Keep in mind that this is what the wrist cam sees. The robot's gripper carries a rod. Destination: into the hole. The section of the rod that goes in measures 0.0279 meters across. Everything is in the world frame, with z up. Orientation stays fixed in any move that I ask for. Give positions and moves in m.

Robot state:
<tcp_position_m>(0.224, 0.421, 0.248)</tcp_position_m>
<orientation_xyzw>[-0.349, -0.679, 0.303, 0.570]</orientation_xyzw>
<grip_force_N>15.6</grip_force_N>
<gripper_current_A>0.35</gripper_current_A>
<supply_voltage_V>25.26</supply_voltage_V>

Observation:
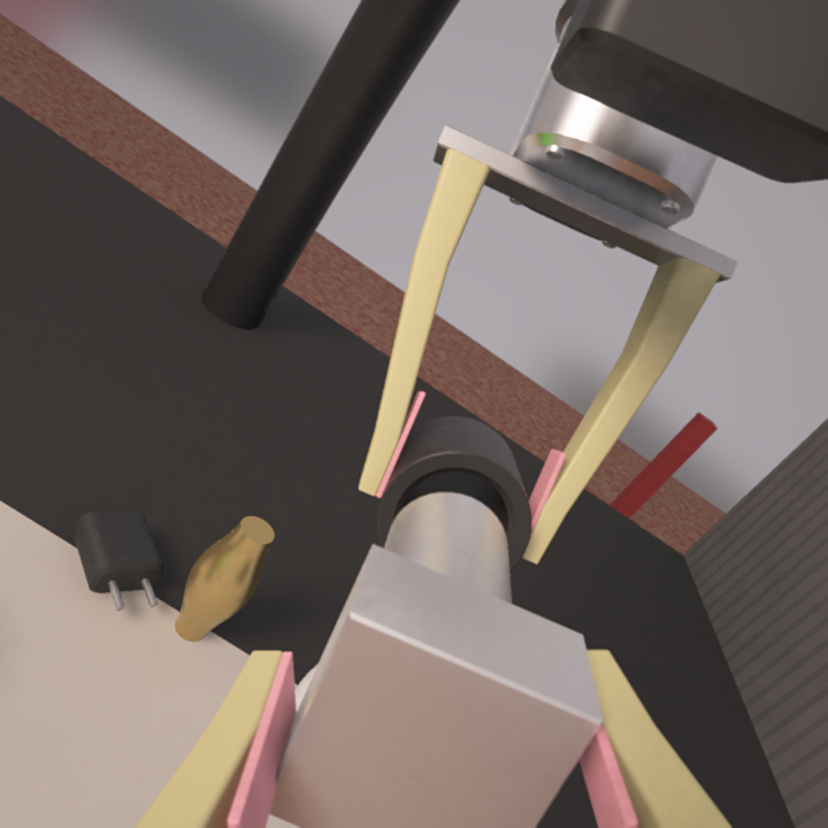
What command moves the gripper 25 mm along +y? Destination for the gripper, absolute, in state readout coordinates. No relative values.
(0.224, 0.446, 0.248)
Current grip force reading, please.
15.6 N
